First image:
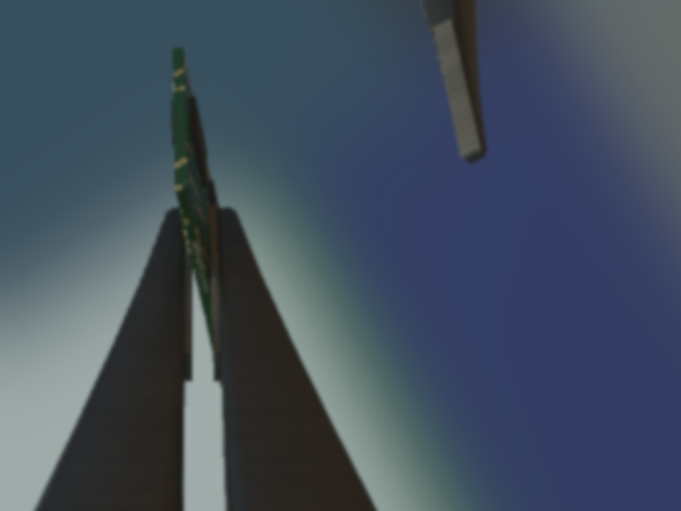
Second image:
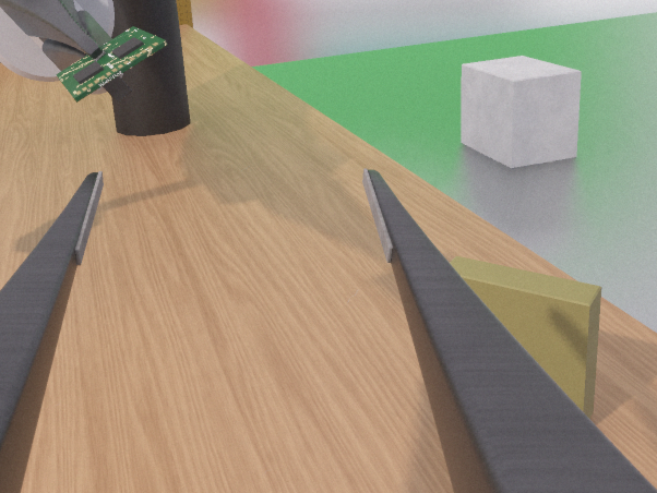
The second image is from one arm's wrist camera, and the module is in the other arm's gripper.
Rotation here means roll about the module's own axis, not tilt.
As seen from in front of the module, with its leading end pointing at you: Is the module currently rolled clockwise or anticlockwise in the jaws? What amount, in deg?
clockwise, 10 degrees
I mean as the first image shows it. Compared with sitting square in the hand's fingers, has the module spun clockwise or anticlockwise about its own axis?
anticlockwise
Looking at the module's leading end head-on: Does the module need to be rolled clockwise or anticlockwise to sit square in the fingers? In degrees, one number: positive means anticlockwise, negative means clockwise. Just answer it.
10
